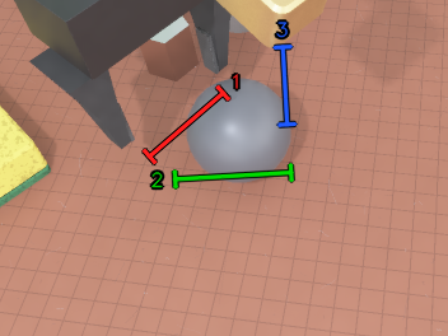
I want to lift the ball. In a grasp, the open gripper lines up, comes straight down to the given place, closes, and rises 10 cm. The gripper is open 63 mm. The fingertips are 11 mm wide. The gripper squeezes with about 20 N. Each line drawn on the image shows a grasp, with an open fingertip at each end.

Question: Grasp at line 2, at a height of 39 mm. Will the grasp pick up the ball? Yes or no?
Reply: No
